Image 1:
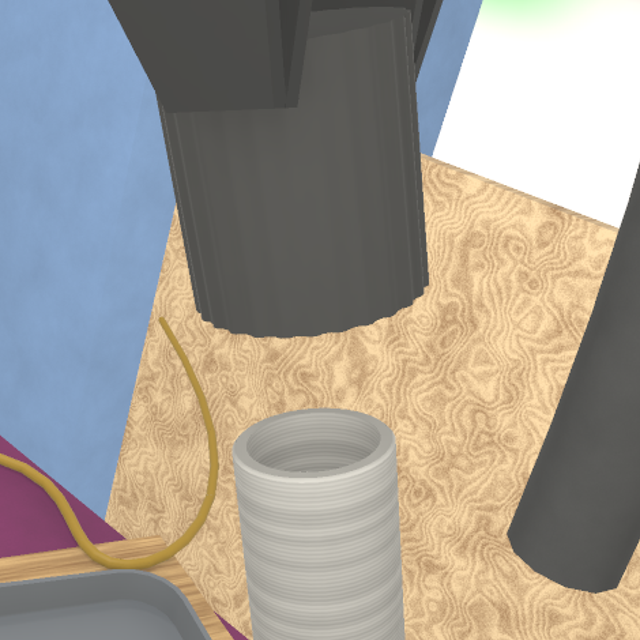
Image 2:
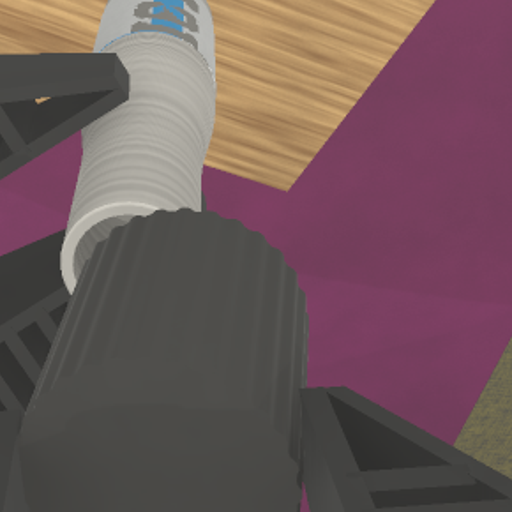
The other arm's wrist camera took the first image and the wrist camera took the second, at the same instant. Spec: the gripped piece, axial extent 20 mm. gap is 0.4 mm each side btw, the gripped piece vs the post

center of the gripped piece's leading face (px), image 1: (311, 287)
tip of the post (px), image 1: (313, 440)
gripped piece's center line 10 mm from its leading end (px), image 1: (295, 163)
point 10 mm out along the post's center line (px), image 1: (303, 316)
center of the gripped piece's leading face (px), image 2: (190, 312)
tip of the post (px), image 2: (130, 266)
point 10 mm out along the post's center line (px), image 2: (123, 330)
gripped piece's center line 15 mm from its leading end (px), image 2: (164, 435)
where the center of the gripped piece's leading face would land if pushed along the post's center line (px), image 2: (191, 246)
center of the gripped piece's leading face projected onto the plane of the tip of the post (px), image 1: (320, 409)
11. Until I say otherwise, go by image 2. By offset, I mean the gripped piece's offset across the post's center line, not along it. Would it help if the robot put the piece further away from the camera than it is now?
Yes
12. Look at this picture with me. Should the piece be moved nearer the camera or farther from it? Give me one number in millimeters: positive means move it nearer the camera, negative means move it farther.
-2.5 mm
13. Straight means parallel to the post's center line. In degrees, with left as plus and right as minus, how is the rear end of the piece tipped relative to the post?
+6°
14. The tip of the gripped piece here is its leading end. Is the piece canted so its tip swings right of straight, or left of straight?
Right
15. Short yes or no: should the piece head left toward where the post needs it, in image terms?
Yes
